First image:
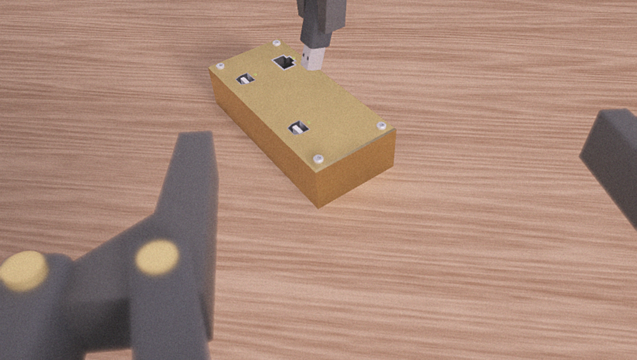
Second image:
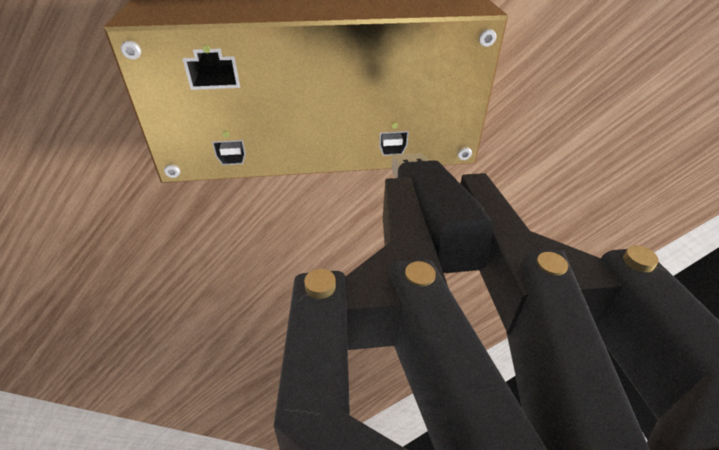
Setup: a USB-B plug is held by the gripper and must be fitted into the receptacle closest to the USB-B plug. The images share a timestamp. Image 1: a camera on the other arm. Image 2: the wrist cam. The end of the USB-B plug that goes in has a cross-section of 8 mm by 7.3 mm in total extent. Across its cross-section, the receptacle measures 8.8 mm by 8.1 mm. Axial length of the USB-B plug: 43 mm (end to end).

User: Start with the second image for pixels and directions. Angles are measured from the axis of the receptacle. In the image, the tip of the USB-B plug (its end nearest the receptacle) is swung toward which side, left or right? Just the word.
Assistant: left

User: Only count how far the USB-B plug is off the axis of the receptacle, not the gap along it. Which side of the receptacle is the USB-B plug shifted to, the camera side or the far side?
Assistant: The camera side, 11.7 mm.

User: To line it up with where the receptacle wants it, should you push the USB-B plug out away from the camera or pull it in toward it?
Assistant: Push out

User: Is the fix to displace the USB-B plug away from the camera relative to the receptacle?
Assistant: Yes

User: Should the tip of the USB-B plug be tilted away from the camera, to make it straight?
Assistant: No

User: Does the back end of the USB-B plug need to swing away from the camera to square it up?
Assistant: Yes

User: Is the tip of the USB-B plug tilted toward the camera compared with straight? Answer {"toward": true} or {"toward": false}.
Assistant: {"toward": false}
